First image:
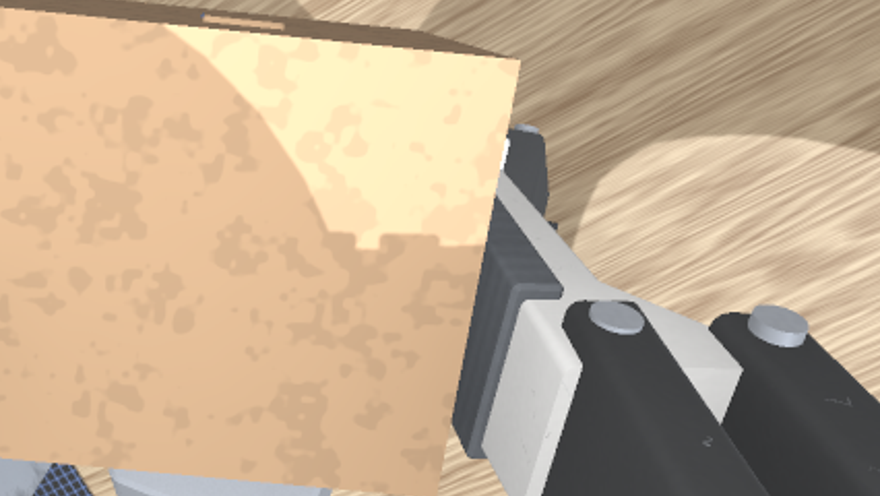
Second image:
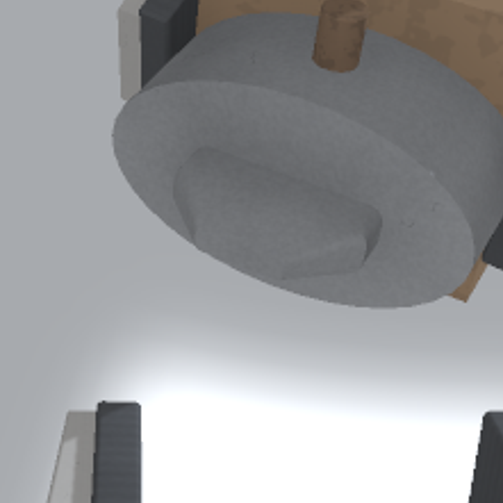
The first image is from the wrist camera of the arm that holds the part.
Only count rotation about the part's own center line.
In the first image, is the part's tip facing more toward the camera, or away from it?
away

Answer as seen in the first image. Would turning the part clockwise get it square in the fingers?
no
